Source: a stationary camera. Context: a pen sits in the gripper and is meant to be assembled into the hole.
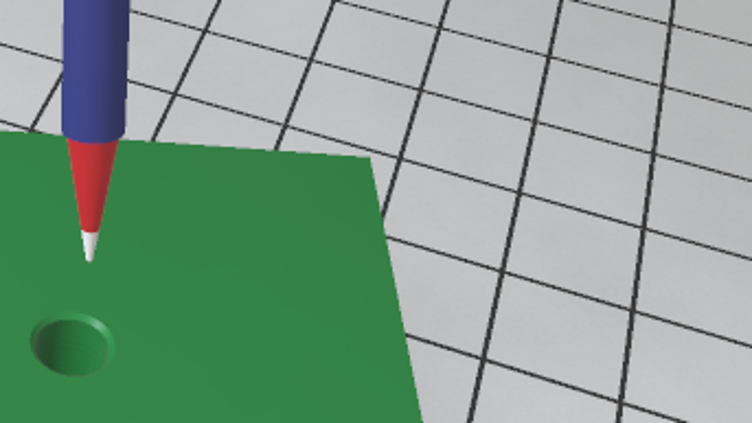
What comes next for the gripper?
Tilt the pen's back end 6.1° right and 15.4° closer to the camera, pivoting on its lower end. Then guide it straight in.

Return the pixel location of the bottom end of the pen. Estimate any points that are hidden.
(89, 259)

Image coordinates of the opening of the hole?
(72, 343)

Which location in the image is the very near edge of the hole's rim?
(68, 371)

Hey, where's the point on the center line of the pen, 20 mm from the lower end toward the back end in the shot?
(92, 138)

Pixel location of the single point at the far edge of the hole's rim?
(76, 316)

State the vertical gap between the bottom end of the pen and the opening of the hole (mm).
18.2

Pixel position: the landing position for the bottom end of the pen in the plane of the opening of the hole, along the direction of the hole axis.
(76, 340)

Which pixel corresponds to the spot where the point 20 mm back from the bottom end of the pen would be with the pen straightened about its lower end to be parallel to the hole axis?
(104, 161)

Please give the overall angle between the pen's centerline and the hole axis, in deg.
16.6
